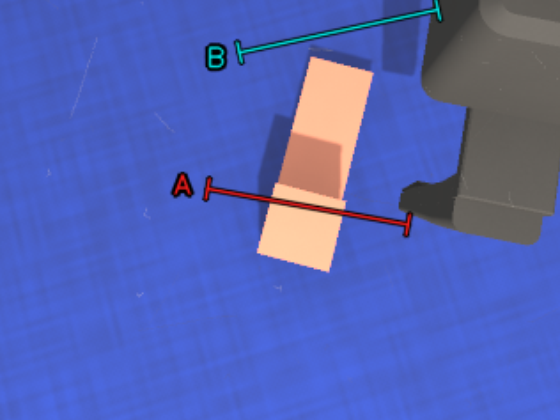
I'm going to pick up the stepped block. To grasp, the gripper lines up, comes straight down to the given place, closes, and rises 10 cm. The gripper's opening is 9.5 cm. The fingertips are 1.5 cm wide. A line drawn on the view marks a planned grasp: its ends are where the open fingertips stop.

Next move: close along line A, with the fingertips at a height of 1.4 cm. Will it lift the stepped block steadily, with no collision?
Yes.
